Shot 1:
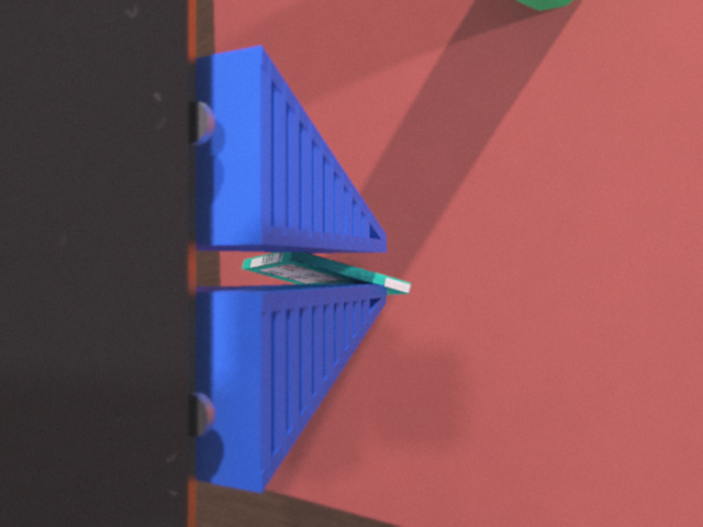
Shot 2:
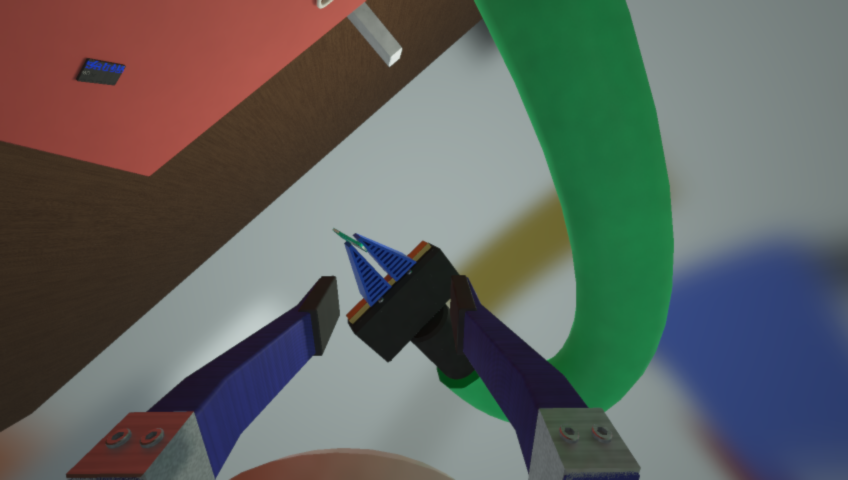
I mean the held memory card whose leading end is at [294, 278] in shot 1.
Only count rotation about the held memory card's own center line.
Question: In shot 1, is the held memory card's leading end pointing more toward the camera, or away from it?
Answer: away

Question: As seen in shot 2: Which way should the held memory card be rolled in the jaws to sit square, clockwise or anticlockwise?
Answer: clockwise
